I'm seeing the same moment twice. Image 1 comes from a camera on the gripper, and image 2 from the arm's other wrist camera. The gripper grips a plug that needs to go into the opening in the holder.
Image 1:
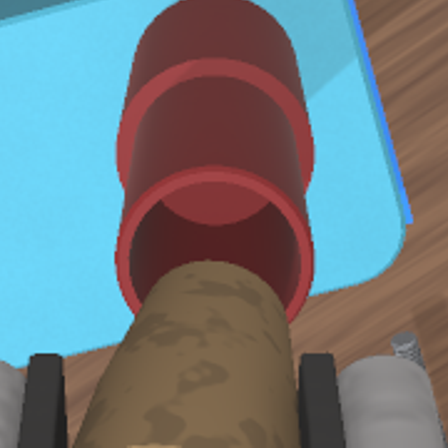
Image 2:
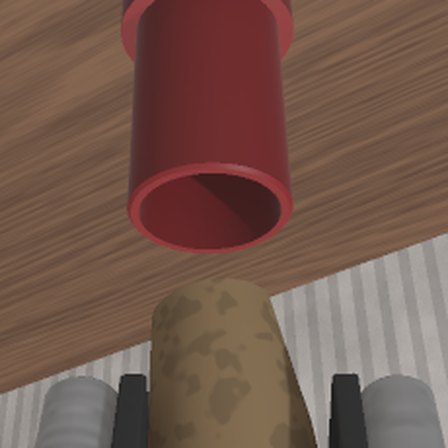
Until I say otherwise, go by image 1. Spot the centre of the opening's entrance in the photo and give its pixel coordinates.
x=214, y=263

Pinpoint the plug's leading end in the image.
x=214, y=328

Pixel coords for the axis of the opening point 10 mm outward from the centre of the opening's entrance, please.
x=214, y=318

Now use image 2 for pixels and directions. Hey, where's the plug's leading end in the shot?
x=211, y=312

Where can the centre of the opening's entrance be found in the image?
x=210, y=213

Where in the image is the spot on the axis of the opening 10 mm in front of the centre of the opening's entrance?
x=211, y=297

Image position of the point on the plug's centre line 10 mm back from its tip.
x=225, y=407

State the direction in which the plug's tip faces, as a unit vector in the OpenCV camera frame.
[-0.14, -0.65, 0.74]

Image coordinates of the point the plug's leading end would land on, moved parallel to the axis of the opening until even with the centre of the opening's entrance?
x=210, y=213

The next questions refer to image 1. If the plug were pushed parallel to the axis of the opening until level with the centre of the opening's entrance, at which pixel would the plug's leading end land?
x=214, y=263

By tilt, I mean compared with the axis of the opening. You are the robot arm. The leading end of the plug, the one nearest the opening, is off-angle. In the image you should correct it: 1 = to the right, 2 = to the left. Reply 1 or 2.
2

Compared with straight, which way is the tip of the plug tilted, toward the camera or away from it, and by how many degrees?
Toward the camera, 4°

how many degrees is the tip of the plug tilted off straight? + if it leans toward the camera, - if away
+4°

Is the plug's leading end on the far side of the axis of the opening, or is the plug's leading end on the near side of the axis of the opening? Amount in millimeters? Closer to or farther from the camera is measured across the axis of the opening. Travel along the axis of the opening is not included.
0.0 mm

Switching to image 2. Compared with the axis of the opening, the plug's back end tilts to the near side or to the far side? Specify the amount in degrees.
Near side, 4°

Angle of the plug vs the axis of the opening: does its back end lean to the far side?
No

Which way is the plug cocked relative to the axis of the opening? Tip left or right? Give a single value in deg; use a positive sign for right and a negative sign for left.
-7

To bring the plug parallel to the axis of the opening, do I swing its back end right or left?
Left
